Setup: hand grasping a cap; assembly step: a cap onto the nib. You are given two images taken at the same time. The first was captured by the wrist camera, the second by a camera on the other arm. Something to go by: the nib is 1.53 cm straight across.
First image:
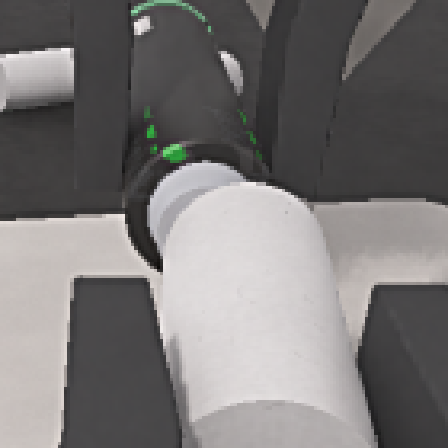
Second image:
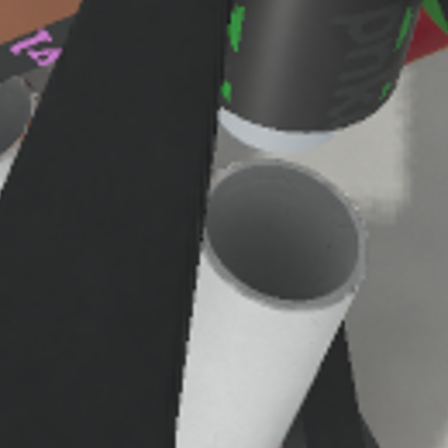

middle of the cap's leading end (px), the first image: (244, 257)
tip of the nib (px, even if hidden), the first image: (211, 249)
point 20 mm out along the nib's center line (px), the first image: (227, 313)
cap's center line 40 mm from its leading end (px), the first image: (259, 423)
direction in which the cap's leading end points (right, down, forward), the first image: [0.16, -0.45, 0.88]
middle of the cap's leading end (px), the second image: (281, 229)
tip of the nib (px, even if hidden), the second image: (269, 129)
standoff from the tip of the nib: 12.4 mm
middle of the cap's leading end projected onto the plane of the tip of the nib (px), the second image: (298, 162)
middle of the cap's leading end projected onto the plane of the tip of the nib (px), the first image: (232, 221)

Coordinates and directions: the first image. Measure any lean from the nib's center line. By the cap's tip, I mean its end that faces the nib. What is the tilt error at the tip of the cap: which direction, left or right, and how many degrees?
Right, 4°

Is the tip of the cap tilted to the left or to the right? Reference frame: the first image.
The tip is tilted to the right.

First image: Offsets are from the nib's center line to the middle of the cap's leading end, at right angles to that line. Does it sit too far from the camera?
No.

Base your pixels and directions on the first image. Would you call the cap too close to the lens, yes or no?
Yes

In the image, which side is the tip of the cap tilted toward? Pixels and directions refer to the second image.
Right

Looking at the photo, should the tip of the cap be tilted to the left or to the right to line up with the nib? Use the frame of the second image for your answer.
To the left.
